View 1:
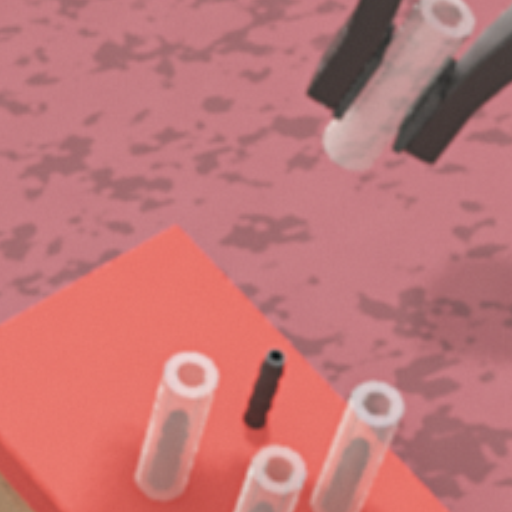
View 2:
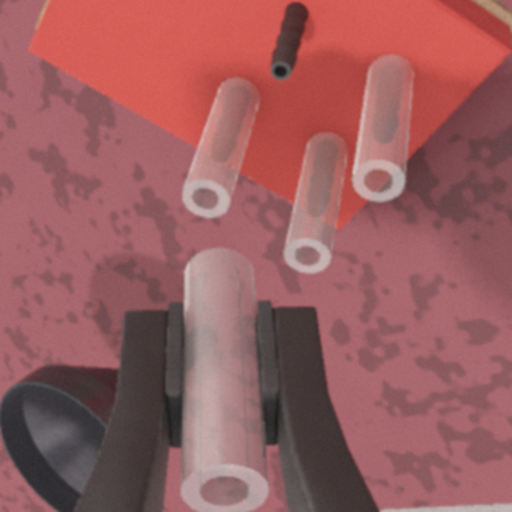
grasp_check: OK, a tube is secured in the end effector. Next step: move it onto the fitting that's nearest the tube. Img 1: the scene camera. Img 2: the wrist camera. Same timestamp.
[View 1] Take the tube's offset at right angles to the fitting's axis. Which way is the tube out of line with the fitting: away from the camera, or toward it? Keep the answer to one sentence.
It is out of line away from the camera.
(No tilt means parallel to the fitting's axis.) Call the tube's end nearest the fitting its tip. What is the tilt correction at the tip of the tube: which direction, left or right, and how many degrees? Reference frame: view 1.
Right, 12.3°
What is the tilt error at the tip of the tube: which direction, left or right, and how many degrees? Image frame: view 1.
Left, 12.3°
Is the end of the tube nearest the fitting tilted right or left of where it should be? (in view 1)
left
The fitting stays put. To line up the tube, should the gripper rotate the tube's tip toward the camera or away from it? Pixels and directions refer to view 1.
Rotate the tip 3.6° away from the camera.
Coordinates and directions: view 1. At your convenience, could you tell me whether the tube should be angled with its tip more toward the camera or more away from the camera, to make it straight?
Away
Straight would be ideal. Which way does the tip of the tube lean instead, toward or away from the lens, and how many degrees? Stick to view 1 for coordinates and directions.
Toward the lens, 3.6°
